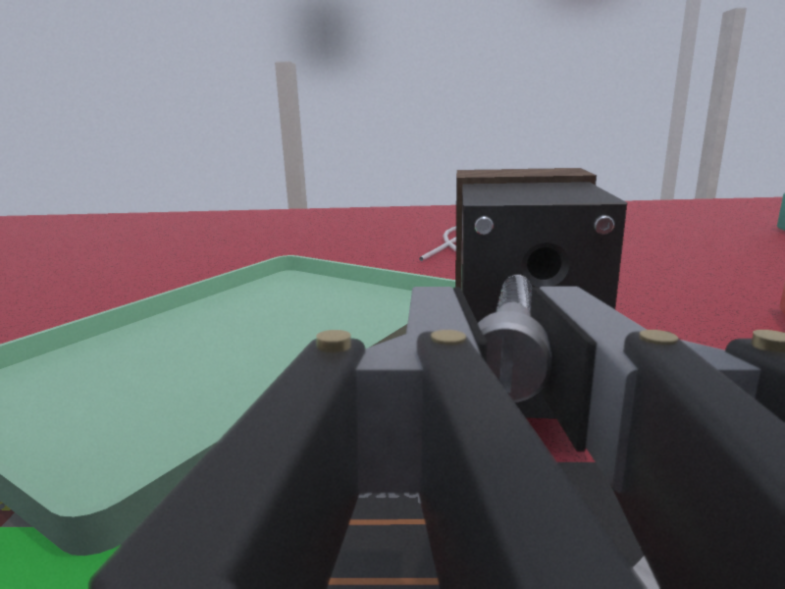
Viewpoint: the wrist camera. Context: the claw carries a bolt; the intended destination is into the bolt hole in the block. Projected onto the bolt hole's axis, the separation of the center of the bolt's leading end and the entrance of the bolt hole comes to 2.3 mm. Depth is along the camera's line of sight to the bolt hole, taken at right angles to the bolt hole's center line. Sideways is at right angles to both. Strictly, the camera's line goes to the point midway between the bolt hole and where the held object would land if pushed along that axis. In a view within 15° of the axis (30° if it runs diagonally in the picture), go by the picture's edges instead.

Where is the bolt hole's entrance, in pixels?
(545, 265)
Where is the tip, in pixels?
(517, 288)
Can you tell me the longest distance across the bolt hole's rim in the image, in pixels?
35 px
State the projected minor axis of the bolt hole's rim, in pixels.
32 px
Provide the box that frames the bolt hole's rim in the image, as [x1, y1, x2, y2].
[527, 249, 562, 281]
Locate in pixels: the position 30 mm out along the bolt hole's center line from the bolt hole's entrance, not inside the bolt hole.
(566, 303)
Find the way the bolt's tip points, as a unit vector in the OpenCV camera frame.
[0.25, -0.26, 0.93]
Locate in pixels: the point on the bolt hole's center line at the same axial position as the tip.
(546, 267)
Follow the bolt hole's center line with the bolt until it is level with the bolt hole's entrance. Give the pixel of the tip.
(516, 286)
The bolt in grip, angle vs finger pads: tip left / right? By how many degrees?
Right, 14.7 deg
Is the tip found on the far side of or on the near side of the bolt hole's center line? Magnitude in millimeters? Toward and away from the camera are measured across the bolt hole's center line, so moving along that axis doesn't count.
Far side, 2.3 mm
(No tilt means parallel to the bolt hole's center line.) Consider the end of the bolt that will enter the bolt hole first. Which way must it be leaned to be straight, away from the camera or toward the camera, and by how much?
Toward the camera, 6.2°
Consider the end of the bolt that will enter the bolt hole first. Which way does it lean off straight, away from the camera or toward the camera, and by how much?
Away from the camera, 6.2°
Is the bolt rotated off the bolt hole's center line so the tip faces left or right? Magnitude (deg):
Right, 5.6 deg
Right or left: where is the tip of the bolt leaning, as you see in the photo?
right
